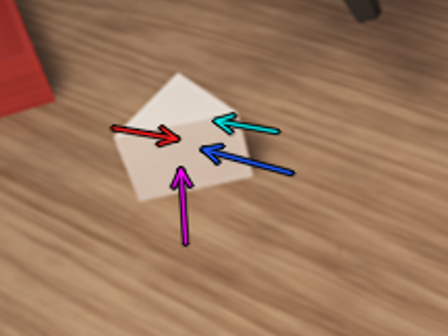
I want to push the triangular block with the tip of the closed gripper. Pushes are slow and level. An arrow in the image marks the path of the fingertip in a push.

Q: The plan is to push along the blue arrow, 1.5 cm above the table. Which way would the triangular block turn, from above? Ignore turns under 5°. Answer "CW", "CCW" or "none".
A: CCW
